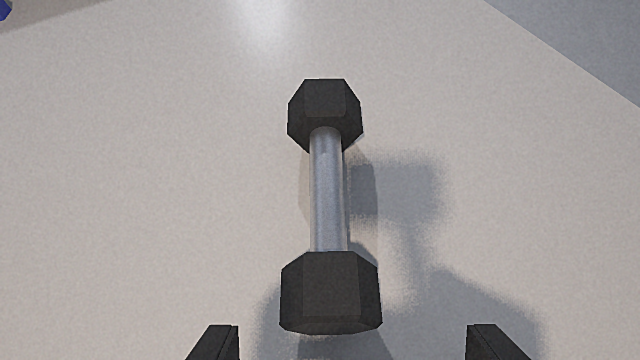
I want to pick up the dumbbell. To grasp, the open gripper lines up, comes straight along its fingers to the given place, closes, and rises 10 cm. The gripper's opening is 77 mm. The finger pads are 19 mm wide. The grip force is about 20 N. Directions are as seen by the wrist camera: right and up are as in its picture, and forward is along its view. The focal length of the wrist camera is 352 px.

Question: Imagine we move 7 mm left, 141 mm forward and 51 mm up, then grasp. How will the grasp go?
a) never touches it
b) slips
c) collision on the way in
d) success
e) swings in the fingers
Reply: d

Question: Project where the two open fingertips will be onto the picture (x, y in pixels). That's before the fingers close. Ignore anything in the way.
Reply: (273, 189) and (377, 188)

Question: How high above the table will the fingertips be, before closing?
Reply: 13 mm

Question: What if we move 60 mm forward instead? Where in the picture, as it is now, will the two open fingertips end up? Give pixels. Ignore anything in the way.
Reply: (265, 293) and (415, 293)
